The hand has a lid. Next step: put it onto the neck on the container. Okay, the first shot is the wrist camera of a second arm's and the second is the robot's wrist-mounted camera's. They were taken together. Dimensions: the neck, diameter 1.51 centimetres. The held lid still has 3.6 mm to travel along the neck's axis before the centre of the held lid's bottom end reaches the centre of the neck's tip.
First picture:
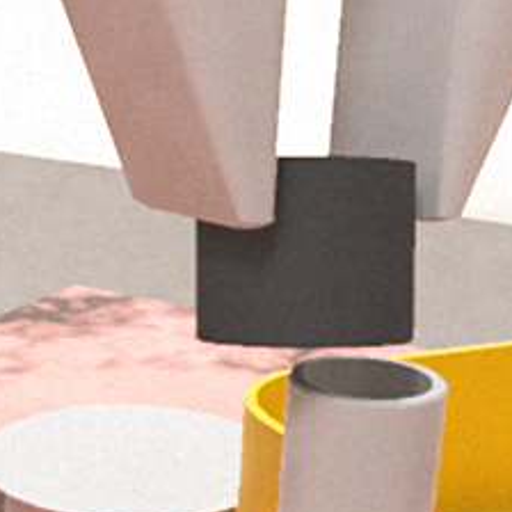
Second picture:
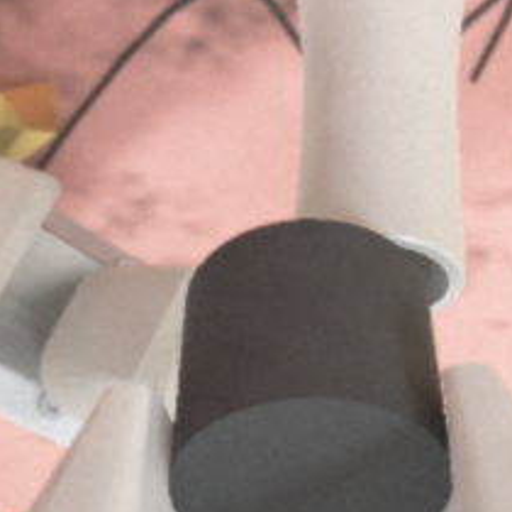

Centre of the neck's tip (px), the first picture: (367, 377)
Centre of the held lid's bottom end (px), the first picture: (304, 340)
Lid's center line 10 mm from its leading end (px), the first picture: (305, 232)
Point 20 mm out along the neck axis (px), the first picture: (387, 166)
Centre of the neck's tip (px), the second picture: (377, 282)
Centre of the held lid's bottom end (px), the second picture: (307, 303)
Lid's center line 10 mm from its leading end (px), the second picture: (309, 410)
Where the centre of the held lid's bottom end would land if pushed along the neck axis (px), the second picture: (309, 264)
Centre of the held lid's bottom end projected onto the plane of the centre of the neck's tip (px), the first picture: (301, 377)
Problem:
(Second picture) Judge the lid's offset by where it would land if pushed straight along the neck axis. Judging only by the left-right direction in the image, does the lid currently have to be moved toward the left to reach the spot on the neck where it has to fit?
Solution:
No
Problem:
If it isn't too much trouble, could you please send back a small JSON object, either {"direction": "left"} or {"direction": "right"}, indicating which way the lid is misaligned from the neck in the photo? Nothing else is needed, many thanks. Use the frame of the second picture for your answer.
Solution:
{"direction": "left"}
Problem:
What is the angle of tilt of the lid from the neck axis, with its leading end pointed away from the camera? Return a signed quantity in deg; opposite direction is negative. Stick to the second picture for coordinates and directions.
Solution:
13
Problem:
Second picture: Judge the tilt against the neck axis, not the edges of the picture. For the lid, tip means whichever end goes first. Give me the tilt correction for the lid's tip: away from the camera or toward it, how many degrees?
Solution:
Toward the camera, 13°
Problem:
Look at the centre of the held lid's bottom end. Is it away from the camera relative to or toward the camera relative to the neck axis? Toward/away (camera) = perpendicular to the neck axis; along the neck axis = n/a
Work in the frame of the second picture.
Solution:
Toward
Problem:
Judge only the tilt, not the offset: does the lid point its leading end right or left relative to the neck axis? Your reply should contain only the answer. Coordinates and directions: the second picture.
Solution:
Left
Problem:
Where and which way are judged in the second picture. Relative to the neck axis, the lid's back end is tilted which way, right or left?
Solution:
Right
